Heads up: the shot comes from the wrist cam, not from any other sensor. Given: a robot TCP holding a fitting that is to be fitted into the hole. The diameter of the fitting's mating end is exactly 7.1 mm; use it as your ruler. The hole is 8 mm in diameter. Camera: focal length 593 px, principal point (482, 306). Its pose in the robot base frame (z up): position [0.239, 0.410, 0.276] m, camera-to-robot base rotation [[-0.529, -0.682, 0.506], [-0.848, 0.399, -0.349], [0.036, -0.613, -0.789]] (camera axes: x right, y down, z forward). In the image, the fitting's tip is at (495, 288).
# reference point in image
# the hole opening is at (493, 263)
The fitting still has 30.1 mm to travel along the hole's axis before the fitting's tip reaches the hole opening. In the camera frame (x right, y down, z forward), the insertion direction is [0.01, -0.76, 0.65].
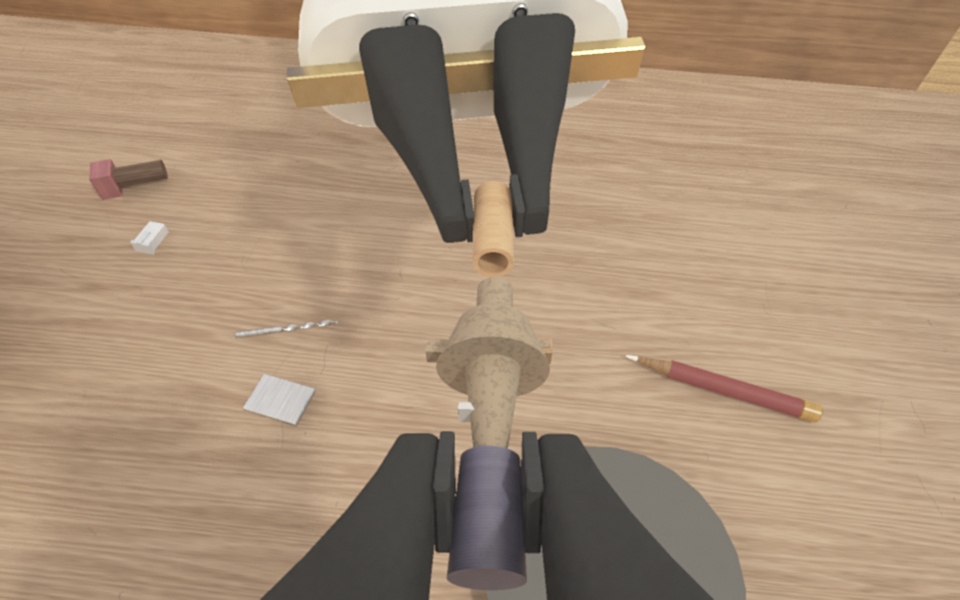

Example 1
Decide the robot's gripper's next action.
Shift the fitting 23.2 mm away from the camera. Then push it straight in.
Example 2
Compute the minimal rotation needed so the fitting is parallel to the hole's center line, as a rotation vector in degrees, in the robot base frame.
[1, 1, 1]
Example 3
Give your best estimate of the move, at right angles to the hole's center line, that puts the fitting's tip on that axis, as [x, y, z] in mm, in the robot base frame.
[-1.4, -0.1, -23.1]
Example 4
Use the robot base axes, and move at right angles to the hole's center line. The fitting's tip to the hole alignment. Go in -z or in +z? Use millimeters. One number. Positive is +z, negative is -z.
-23.1
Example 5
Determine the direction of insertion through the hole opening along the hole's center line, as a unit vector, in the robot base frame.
[0.84, -0.54, -0.05]
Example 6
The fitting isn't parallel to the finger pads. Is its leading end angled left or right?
right
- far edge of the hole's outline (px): (493, 273)
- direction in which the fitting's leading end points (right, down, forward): [0.04, -0.78, 0.63]
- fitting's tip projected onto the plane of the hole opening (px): (494, 192)
